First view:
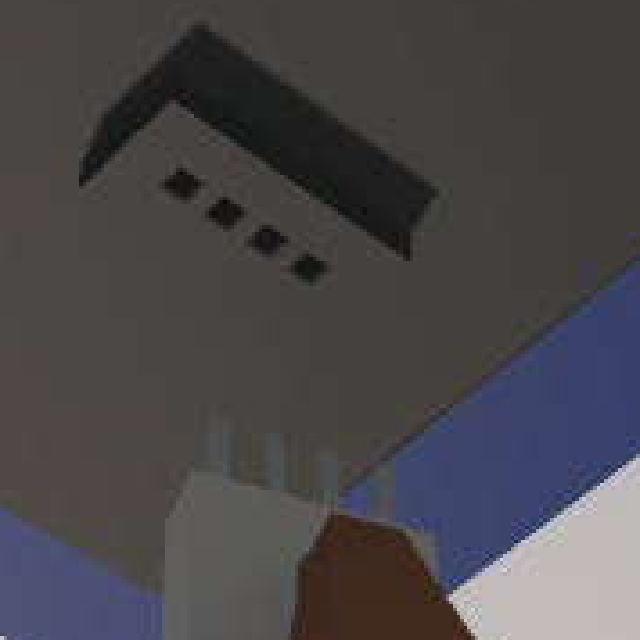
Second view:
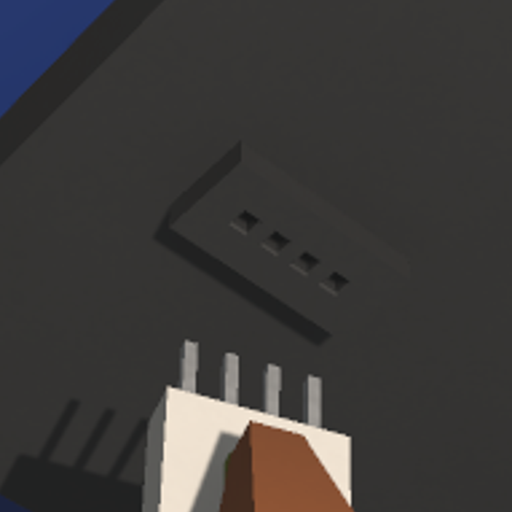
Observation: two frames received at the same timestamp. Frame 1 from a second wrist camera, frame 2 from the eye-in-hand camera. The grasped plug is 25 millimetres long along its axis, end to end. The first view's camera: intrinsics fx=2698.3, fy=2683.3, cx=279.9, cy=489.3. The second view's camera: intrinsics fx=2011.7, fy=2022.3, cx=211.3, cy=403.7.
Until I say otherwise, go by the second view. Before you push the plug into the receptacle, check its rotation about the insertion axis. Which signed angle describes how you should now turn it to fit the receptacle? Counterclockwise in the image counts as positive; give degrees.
-20°

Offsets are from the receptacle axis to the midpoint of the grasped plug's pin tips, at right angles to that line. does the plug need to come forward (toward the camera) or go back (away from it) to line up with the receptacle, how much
back, 3 mm

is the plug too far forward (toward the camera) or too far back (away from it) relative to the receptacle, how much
too far forward, 3 mm

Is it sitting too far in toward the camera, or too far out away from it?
Too far in toward the camera

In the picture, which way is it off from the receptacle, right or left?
left

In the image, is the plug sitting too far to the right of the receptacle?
No
